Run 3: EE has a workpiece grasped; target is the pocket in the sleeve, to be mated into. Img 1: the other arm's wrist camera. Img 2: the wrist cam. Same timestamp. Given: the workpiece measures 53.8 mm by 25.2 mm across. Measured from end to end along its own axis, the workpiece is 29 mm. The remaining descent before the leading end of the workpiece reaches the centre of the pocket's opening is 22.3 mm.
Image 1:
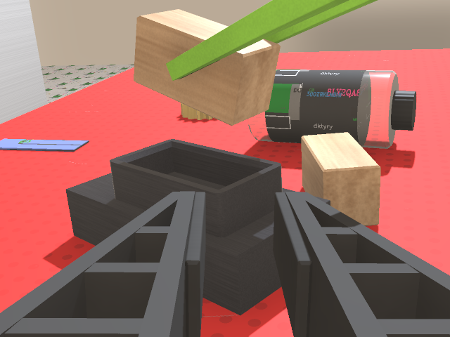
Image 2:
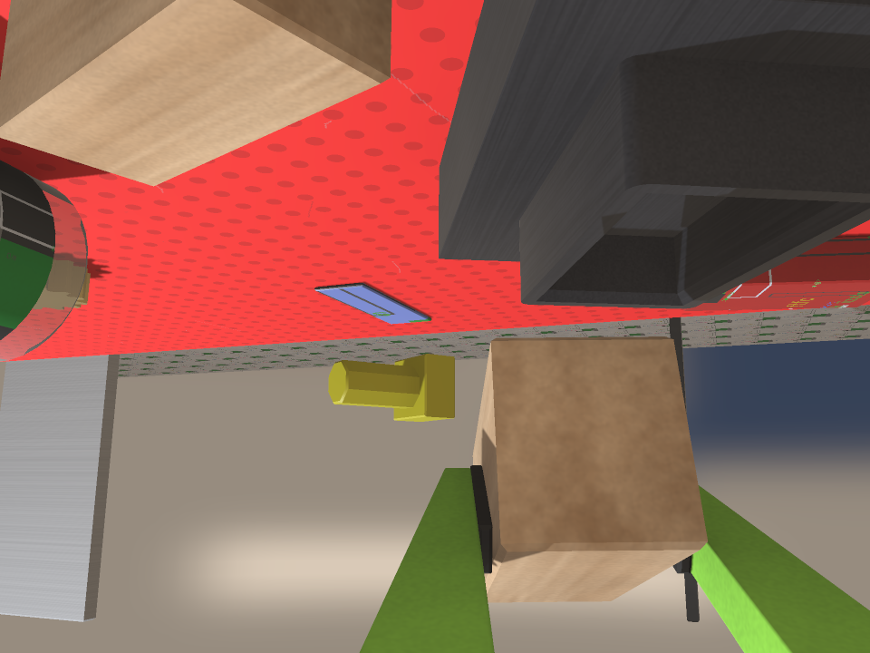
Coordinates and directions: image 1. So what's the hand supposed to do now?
Swing the workpiece's back end 11° left and 11° farther from the camera, pivoting on its leading end. Twist it 6° clockwise, as seen from its back end. Shift the workpiece 5.5 mm left and 19.5 mm closer to the camera. Then push it straight in.
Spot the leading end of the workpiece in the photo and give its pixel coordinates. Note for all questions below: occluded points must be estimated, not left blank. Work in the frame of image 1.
(199, 96)
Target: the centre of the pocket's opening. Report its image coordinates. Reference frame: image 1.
(192, 162)
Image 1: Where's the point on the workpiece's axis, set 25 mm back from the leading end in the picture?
(206, 38)
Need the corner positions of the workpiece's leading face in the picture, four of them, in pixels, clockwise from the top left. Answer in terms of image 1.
(136, 82), (172, 71), (265, 111), (231, 126)
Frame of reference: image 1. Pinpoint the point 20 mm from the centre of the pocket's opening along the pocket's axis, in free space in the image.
(187, 114)
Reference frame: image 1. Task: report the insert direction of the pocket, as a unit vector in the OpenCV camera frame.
[0.07, 0.94, 0.35]
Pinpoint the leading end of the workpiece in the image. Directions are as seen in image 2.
(553, 403)
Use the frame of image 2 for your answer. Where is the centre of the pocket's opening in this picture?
(669, 263)
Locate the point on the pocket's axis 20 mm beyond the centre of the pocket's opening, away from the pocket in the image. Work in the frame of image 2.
(676, 384)
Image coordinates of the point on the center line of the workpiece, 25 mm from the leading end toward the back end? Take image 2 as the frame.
(567, 555)
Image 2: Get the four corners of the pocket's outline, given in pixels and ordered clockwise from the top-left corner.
(548, 299), (656, 199), (854, 208), (677, 303)
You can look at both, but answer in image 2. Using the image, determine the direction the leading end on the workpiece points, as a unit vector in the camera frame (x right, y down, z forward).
[-0.01, -0.89, 0.45]
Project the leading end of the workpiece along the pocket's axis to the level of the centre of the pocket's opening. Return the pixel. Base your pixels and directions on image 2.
(550, 276)
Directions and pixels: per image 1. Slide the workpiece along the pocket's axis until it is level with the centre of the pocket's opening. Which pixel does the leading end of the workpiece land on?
(203, 146)
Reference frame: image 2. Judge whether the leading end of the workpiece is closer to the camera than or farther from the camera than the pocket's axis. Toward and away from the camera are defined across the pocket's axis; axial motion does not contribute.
farther
